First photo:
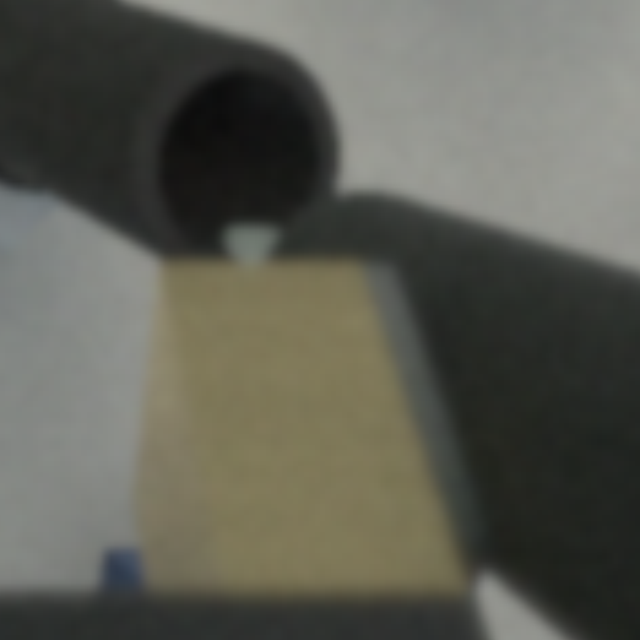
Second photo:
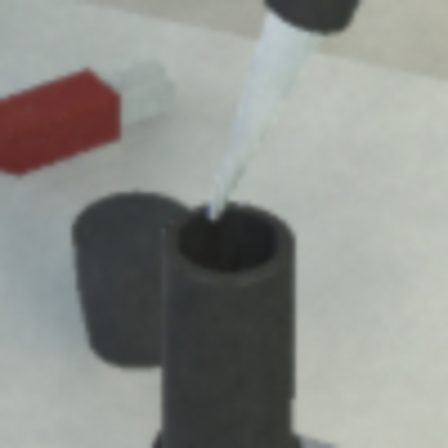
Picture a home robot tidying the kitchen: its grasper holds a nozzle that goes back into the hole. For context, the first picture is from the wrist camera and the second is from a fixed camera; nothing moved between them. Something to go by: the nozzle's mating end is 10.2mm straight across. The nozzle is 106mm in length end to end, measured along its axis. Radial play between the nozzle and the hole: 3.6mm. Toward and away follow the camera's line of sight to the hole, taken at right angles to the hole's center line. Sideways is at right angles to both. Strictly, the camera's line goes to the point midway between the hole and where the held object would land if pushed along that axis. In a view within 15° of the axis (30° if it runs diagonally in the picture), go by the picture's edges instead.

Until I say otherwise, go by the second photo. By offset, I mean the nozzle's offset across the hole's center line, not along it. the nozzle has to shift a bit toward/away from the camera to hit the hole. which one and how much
toward, 6 mm
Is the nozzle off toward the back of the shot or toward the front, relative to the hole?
Toward the back
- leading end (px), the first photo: (236, 238)
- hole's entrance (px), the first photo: (239, 163)
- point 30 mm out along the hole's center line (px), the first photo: (445, 253)
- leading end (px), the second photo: (212, 215)
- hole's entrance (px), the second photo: (228, 240)
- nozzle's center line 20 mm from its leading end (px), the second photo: (254, 119)
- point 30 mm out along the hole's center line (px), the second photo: (228, 84)
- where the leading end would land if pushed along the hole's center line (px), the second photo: (212, 218)
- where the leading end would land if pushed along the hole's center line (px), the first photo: (233, 237)
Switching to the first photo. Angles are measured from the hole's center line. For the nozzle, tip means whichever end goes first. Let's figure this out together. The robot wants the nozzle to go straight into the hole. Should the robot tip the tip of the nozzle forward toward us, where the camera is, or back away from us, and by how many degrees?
Forward toward us, 20.3 degrees.
